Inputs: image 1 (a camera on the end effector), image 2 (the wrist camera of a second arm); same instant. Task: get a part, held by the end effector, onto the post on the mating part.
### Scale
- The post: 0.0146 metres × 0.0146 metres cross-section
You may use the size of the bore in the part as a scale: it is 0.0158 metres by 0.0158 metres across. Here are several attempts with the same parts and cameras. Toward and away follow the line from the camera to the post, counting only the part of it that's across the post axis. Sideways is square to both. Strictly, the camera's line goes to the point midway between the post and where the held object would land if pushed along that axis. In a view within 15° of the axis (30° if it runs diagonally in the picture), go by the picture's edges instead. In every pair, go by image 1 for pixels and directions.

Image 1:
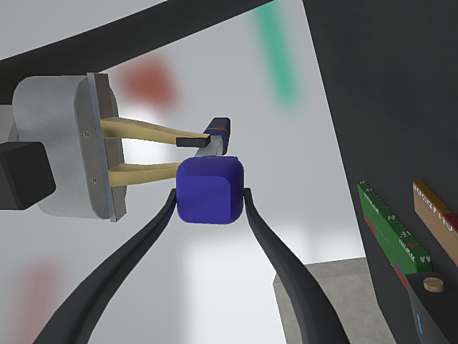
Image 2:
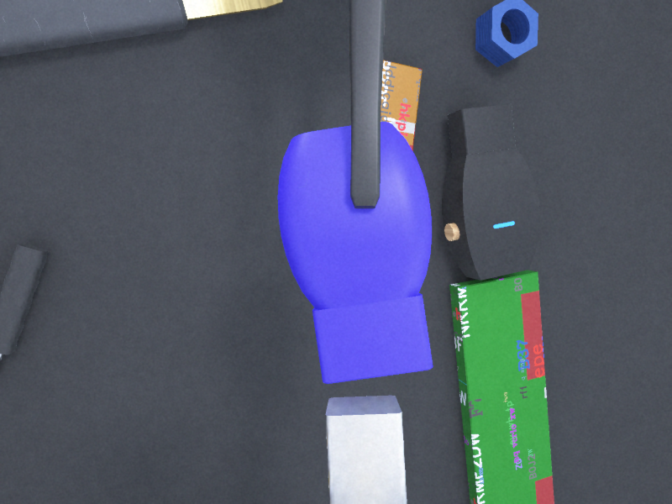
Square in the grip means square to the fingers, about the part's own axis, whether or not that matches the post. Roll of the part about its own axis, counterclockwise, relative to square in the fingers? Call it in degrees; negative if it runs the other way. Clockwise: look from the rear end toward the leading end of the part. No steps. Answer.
-0.5
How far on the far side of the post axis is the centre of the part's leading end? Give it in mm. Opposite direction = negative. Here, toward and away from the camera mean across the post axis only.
0.3
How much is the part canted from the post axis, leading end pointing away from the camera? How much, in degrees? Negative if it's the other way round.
4.2
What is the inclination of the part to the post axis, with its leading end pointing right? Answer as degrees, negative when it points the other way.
5.3
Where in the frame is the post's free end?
[205, 165]
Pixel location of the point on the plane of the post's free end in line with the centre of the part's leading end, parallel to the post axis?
[220, 170]

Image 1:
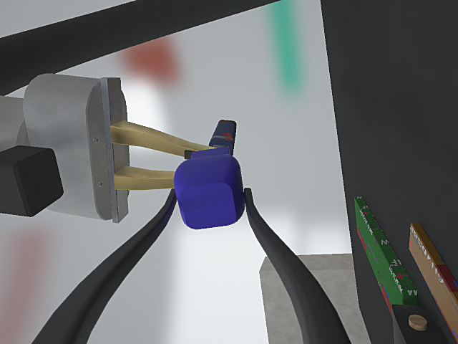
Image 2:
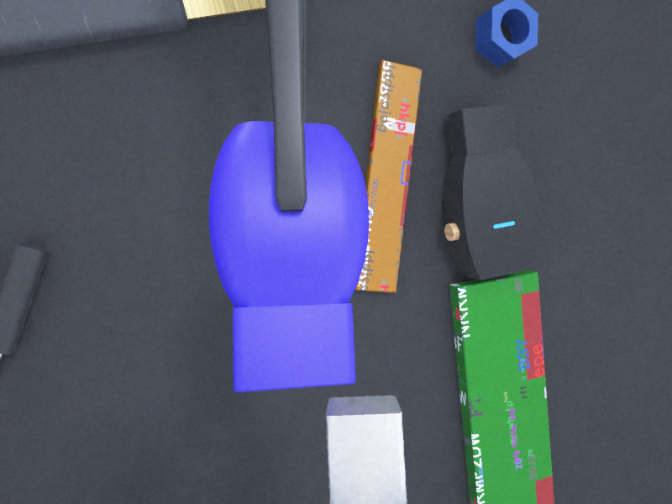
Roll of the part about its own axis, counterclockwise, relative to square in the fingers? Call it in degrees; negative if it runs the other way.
8.2
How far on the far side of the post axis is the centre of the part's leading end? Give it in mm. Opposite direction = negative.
-14.4
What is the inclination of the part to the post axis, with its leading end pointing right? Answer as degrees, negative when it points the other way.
-3.4
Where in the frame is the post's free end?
[212, 183]
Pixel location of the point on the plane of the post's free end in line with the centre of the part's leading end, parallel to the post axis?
[214, 163]

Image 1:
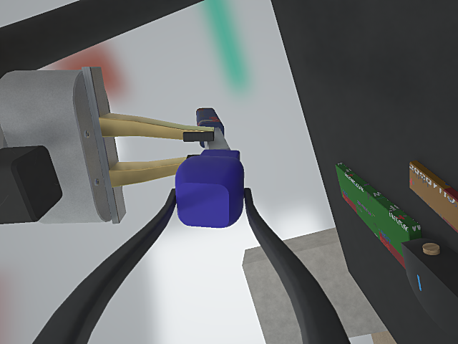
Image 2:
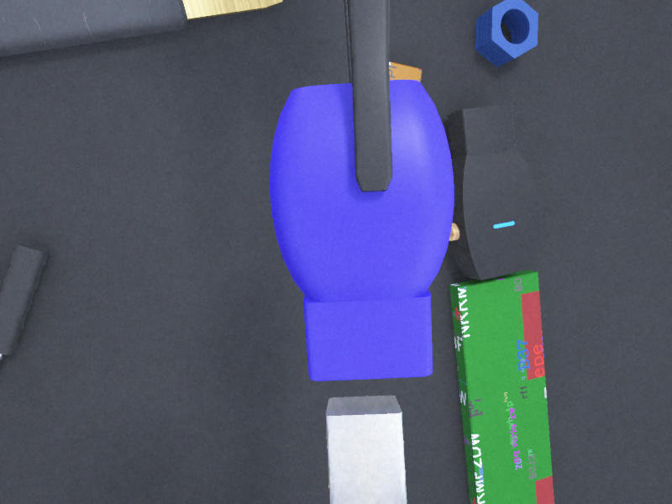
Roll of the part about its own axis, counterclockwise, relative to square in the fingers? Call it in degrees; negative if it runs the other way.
0.0
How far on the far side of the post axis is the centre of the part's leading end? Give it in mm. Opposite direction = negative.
1.7
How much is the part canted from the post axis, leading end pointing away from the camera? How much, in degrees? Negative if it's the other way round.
4.8
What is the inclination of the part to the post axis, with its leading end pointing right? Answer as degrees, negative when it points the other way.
14.8
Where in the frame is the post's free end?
[219, 159]
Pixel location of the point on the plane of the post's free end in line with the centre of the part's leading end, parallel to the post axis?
[219, 162]

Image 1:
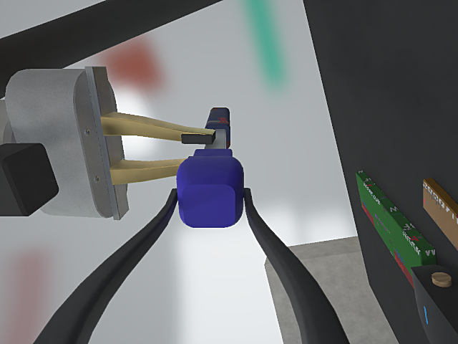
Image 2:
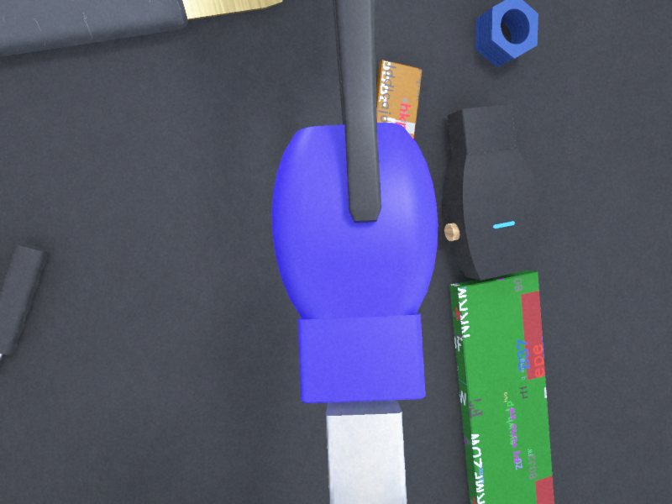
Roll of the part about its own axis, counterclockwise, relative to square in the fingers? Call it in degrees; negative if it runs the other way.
0.0
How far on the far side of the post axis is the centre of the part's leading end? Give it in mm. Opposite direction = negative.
0.0
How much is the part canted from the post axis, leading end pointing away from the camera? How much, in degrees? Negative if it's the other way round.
0.0
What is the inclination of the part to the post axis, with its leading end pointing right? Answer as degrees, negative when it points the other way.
0.0
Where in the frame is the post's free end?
[214, 164]
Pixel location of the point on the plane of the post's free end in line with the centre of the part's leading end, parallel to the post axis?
[214, 164]

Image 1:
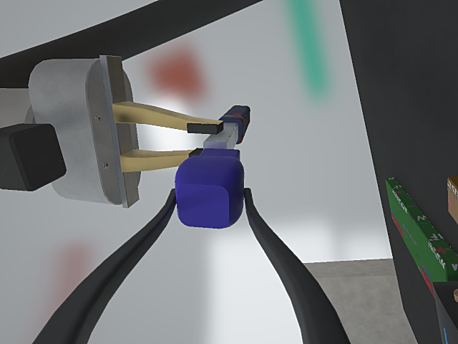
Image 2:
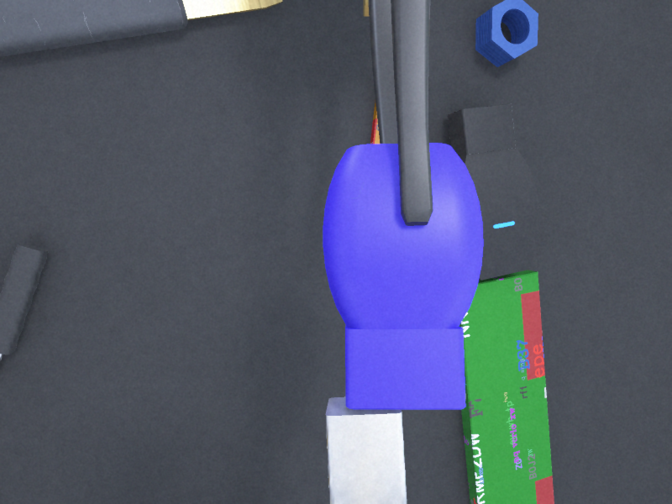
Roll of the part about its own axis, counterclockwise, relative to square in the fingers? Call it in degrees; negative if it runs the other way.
0.2
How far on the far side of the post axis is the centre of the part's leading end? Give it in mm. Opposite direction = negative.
4.9
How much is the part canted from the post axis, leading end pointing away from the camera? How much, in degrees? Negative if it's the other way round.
-2.0
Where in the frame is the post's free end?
[215, 153]
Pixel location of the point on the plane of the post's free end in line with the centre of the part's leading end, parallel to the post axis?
[222, 165]
